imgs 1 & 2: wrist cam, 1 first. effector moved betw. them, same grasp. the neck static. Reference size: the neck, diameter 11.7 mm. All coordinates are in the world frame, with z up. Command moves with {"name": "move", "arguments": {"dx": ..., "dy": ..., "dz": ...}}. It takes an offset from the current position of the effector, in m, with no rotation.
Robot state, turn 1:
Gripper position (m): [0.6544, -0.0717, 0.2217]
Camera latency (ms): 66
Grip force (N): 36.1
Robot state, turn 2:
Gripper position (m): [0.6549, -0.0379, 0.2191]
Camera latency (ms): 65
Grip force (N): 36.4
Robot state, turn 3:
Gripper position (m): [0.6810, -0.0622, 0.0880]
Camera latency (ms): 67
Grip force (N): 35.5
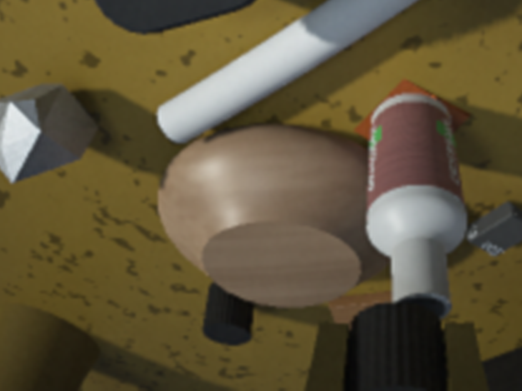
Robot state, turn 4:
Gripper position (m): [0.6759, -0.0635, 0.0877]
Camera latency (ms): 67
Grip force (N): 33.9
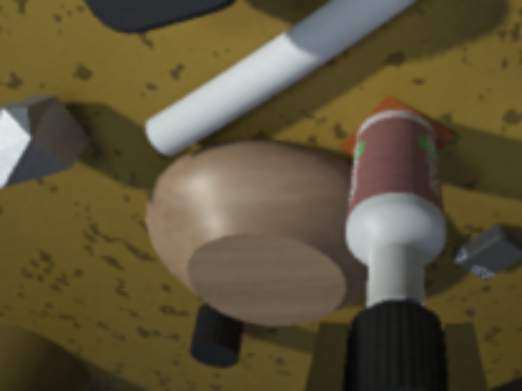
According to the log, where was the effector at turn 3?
[0.6810, -0.0622, 0.0880]
